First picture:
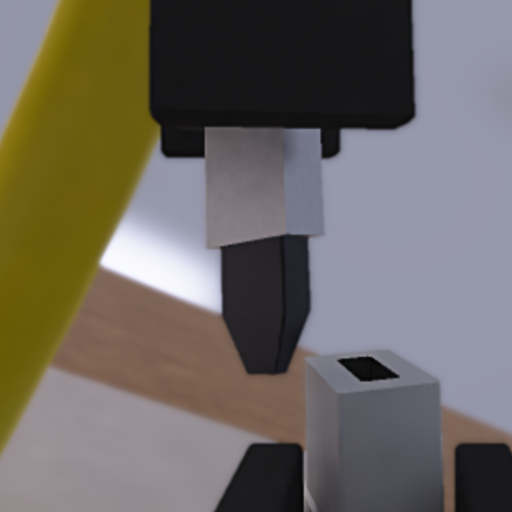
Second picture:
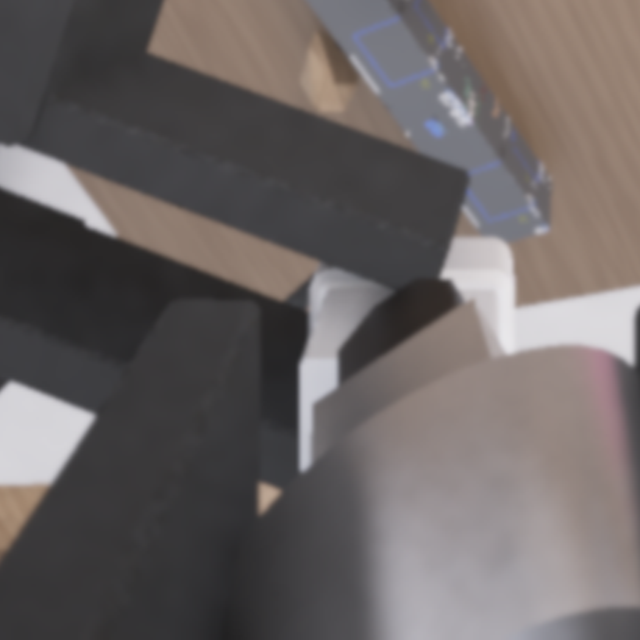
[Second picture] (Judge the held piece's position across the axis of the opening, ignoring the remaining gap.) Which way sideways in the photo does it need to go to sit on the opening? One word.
right
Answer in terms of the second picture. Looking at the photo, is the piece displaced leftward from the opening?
Yes
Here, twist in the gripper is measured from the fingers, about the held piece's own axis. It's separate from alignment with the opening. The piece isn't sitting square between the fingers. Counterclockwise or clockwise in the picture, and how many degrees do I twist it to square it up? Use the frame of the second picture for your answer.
Clockwise, 31°
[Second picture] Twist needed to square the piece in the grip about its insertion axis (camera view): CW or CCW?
CW
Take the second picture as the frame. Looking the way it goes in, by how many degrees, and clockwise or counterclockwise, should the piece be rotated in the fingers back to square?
It should be rotated 31° clockwise back to square.
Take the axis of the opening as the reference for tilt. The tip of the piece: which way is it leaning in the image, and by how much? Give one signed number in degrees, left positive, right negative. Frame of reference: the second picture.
8°
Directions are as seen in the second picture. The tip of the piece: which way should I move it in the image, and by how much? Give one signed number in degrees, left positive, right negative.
-8°
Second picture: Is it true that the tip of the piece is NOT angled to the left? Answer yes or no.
no
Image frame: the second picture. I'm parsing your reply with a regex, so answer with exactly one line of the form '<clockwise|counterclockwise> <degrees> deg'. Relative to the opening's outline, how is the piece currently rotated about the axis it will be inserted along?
counterclockwise 31 deg
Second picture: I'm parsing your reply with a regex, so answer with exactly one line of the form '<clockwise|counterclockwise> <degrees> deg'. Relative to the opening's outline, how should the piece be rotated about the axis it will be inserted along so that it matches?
clockwise 31 deg
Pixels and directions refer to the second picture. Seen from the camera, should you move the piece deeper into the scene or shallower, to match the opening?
Deeper
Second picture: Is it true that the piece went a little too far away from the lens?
No
